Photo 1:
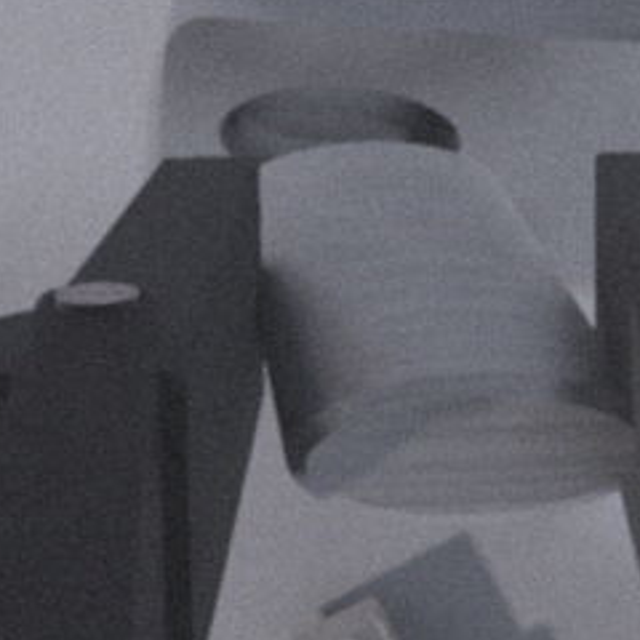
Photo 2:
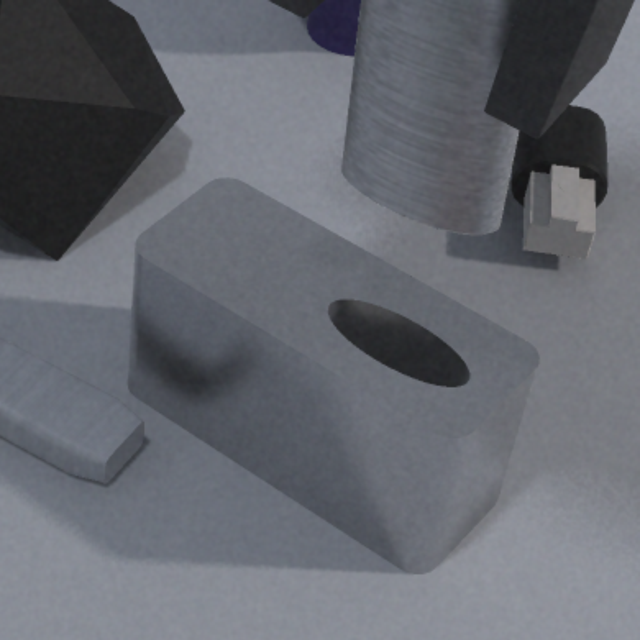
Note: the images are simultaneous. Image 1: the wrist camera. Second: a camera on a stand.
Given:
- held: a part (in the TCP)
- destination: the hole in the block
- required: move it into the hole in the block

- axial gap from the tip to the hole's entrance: 27.3 mm
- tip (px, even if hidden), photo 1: (366, 194)
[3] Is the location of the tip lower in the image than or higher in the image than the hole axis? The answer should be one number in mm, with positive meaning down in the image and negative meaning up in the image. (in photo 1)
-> -0.8
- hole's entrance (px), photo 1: (340, 137)
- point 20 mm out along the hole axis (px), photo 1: (350, 184)
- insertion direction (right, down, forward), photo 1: [-0.08, -0.19, 0.98]
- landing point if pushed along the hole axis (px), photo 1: (350, 130)
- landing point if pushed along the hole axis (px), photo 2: (389, 342)
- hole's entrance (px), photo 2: (397, 342)
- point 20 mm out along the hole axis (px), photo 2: (419, 242)
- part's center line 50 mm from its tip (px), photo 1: (447, 385)
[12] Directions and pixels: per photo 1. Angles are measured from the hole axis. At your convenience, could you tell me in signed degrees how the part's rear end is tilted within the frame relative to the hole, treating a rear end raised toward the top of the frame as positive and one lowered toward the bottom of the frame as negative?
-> -2°
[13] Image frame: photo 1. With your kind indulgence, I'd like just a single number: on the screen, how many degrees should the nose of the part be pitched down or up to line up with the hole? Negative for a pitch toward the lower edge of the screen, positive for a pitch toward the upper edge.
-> -2°
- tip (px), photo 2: (418, 202)
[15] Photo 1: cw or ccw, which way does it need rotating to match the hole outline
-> cw
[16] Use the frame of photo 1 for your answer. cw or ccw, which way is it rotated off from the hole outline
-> ccw
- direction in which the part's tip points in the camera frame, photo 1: [-0.14, -0.21, 0.97]
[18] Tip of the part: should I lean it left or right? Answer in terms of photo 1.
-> Right.
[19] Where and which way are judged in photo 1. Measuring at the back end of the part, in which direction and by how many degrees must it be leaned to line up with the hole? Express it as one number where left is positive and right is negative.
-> +3°
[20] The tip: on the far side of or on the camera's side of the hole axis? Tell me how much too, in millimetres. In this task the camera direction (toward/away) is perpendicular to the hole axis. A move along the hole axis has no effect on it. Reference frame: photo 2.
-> camera's side, 0.4 mm
